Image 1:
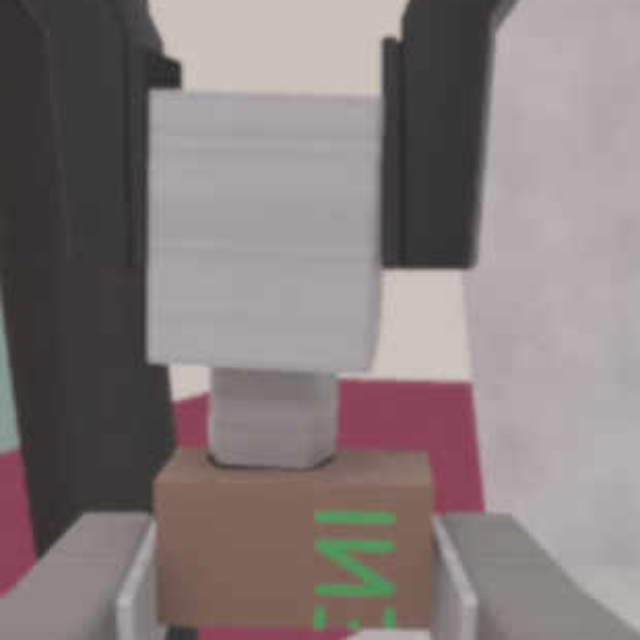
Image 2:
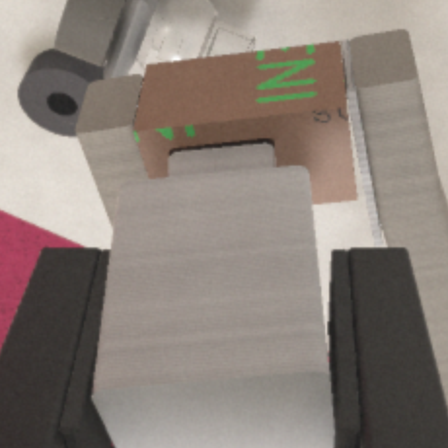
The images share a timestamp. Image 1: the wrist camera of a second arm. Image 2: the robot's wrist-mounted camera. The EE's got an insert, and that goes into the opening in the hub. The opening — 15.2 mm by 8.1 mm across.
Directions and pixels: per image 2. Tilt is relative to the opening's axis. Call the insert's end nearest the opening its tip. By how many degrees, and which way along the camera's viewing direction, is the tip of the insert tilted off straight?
3° toward the camera
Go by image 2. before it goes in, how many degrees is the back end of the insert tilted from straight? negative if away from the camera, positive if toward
-3°
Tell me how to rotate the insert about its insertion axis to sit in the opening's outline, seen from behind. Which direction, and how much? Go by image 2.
Counterclockwise, 3 degrees
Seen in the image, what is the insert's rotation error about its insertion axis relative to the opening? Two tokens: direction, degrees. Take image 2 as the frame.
clockwise 3
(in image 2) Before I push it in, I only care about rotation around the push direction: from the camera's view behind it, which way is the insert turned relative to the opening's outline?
Clockwise
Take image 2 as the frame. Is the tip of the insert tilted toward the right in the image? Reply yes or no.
no
